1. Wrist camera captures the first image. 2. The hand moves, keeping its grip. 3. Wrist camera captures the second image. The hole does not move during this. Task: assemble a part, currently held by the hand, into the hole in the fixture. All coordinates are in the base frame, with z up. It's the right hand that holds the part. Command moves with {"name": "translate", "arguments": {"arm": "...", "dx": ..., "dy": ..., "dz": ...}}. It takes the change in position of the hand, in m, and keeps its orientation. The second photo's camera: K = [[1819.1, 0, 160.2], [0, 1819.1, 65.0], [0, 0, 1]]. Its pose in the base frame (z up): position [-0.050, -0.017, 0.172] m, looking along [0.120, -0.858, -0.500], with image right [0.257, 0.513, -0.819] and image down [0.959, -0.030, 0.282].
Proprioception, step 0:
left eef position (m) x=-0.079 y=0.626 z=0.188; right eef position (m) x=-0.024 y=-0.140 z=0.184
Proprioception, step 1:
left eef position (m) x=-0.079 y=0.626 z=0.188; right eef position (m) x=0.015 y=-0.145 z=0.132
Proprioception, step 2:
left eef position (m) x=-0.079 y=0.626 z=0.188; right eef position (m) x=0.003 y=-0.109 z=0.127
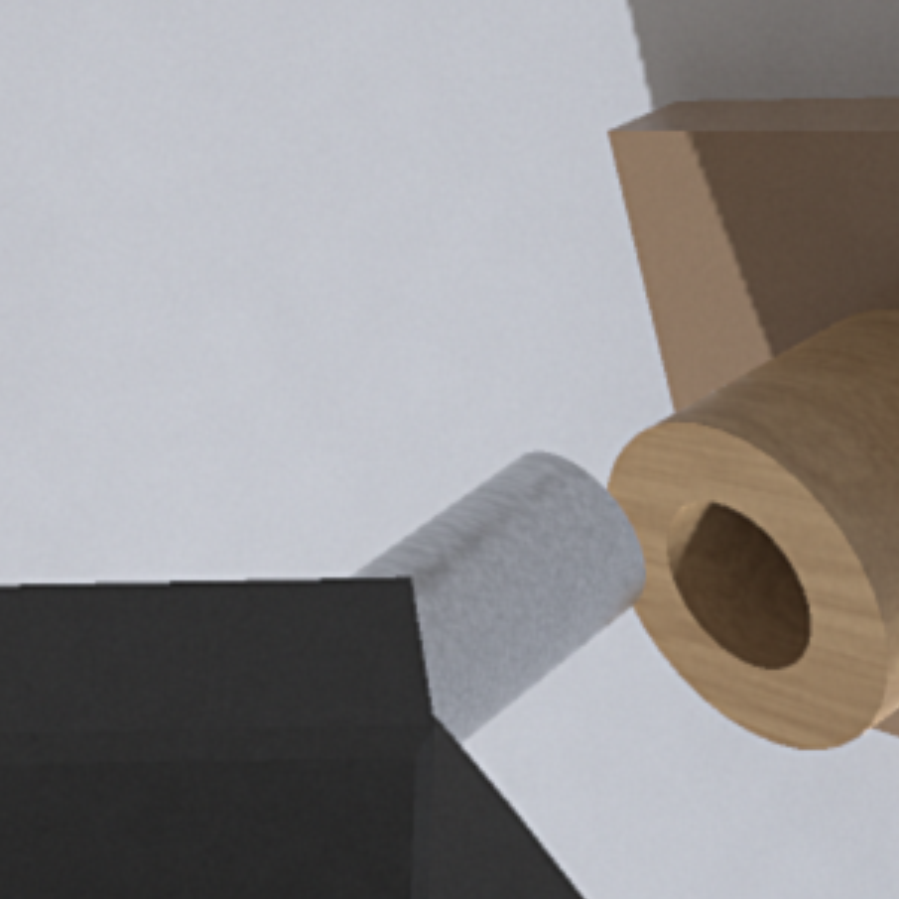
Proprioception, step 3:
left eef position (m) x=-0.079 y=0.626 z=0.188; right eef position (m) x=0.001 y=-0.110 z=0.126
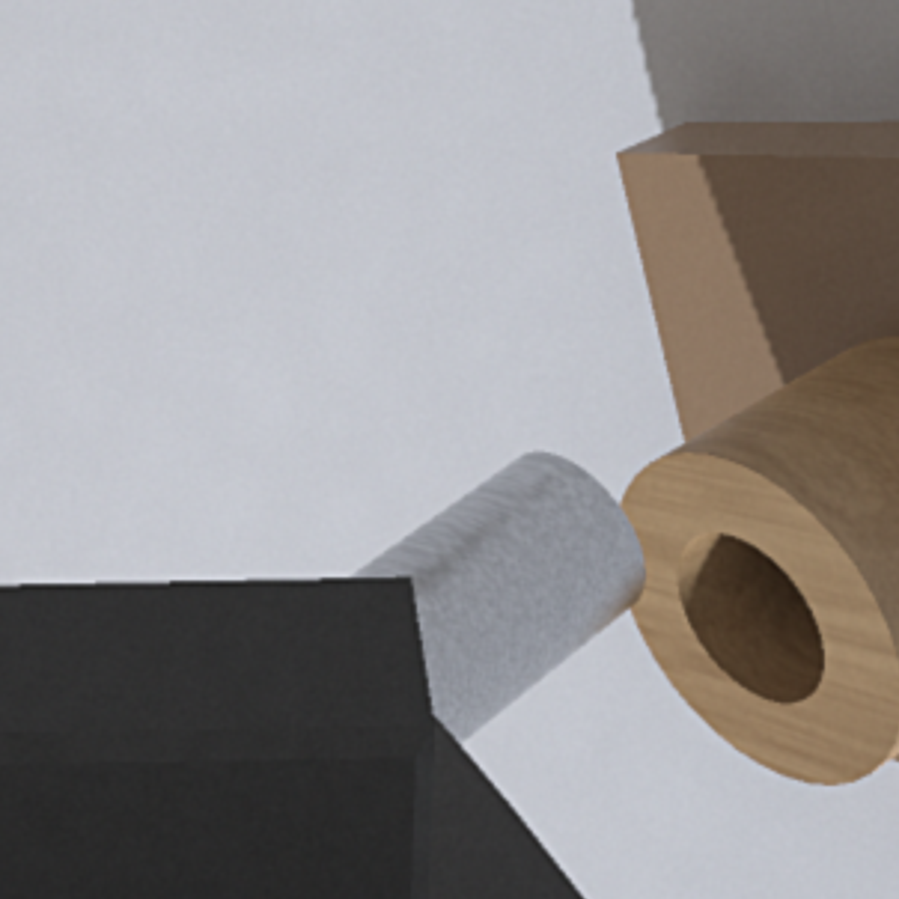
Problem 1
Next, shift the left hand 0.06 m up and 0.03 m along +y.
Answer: {"name": "translate", "arguments": {"arm": "left", "dx": 0.000, "dy": 0.030, "dz": 0.060}}
